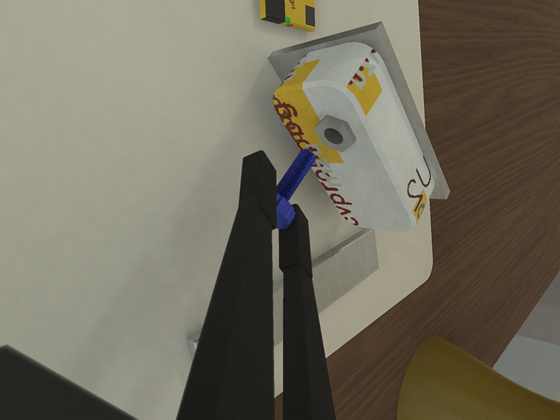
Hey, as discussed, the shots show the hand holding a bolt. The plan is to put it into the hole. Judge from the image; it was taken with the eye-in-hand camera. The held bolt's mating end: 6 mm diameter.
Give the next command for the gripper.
Shift the bolt 3 mm to the right and 3 mm toward the viewer. Then guide it straight in.
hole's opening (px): (333, 136)
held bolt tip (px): (308, 154)
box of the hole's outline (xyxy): [324, 128, 343, 144]
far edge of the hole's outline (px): (329, 141)
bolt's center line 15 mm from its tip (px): (286, 187)
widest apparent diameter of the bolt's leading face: 17 px
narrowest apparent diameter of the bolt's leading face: 10 px
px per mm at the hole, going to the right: 3.0
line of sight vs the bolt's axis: 56 deg
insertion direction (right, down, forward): [0.50, -0.75, 0.44]
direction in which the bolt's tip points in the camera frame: [0.50, -0.75, 0.44]
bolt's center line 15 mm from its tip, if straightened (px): (286, 187)
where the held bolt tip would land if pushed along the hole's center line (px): (321, 135)
